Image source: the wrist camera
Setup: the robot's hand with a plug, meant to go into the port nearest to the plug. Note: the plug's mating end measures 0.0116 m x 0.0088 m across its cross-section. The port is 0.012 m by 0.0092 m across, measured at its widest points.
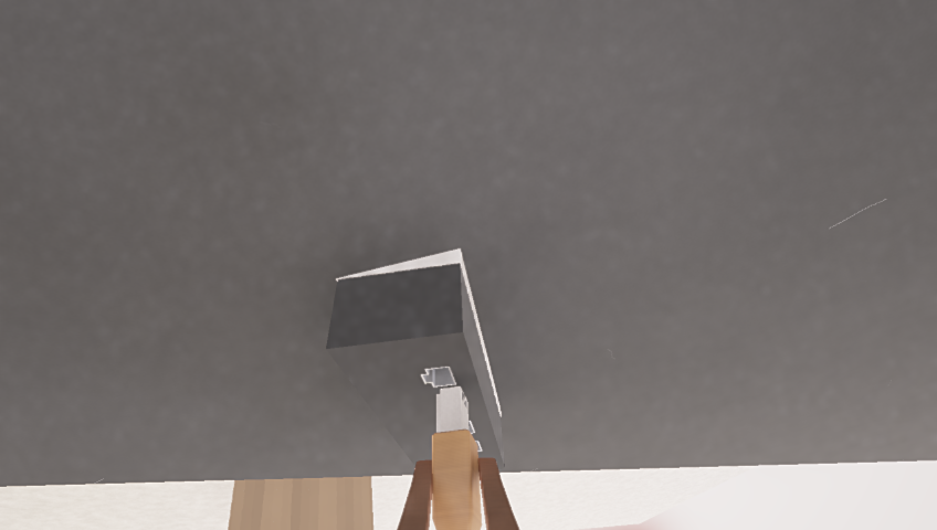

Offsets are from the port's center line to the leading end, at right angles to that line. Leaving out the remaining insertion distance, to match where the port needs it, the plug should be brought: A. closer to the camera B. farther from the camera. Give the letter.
A
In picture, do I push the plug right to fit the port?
No
